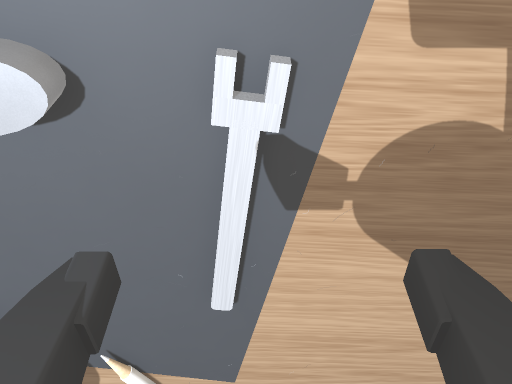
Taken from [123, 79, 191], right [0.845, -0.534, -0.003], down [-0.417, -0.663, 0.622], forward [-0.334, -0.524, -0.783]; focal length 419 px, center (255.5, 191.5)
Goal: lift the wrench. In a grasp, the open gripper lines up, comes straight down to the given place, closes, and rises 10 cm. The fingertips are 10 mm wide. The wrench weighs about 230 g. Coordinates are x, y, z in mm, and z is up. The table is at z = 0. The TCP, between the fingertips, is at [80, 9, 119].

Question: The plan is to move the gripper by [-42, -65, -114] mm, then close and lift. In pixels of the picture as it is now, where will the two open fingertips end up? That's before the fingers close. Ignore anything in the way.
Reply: [194, 207] and [321, 205]

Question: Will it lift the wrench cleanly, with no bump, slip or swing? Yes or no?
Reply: Yes

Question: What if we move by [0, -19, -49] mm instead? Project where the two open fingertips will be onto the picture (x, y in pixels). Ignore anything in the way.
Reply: [188, 195] and [387, 193]
